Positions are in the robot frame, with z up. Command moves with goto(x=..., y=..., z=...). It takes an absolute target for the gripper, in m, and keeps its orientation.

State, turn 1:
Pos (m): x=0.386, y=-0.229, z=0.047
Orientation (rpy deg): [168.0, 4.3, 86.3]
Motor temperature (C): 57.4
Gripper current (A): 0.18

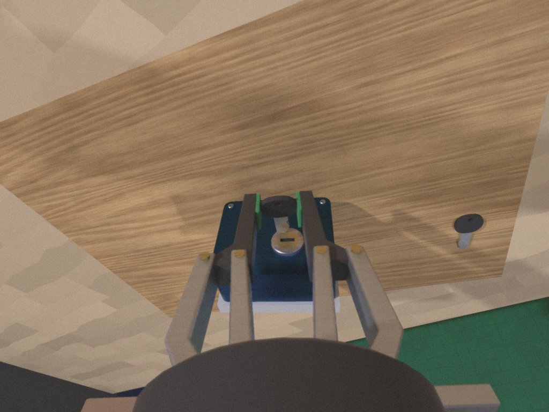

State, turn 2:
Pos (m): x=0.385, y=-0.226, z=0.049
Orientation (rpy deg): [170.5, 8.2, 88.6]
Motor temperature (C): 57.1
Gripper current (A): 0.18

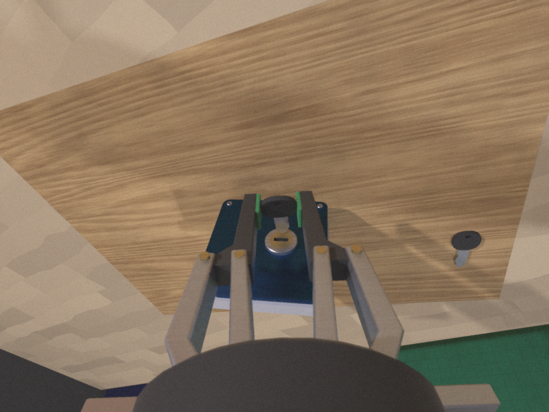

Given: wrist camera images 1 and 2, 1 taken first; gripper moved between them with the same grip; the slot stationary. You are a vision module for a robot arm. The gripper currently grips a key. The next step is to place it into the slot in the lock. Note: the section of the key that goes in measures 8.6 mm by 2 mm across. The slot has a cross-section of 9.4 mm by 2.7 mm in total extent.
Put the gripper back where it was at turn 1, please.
goto(x=0.386, y=-0.229, z=0.047)
